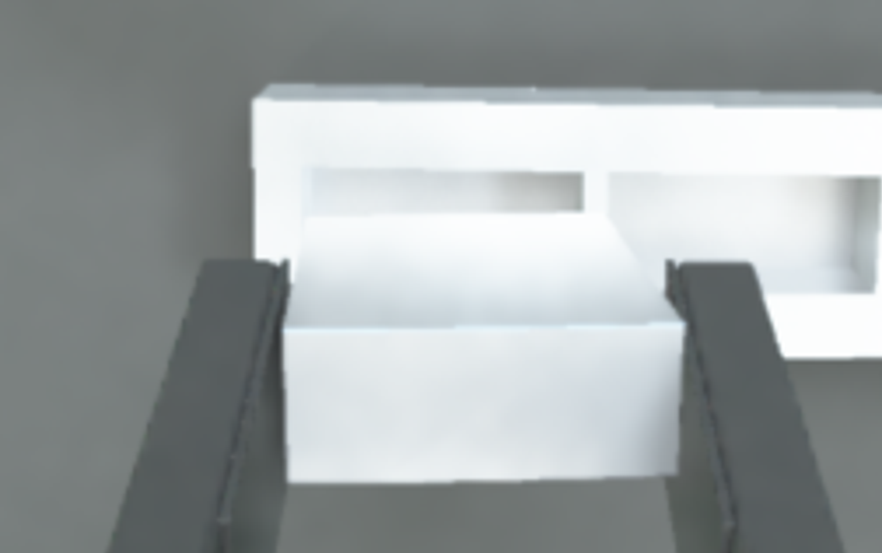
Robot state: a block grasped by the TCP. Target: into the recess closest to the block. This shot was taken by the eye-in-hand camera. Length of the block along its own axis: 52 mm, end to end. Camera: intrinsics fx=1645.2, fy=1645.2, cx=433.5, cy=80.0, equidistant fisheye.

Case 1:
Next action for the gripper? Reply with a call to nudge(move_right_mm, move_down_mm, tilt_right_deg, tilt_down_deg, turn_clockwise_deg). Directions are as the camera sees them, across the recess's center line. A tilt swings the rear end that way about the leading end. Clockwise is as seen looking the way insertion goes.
nudge(-2.2, 0.0, -4, 1, 1)

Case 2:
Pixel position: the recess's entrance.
(441, 231)

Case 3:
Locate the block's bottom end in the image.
(455, 273)

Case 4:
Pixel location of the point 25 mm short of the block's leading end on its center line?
(467, 327)

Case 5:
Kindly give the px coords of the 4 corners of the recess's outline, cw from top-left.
(300, 166), (584, 171), (581, 294), (300, 288)

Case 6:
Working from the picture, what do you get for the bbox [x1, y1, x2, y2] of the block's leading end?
[306, 213, 602, 332]

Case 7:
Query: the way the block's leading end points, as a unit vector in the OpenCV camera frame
[-0.04, -0.11, 0.99]

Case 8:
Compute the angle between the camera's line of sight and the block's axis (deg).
13

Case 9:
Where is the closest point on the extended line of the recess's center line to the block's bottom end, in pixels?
(437, 273)

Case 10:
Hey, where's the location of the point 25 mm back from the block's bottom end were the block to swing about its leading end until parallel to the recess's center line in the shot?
(451, 331)

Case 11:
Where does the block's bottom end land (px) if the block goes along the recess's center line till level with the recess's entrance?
(457, 231)
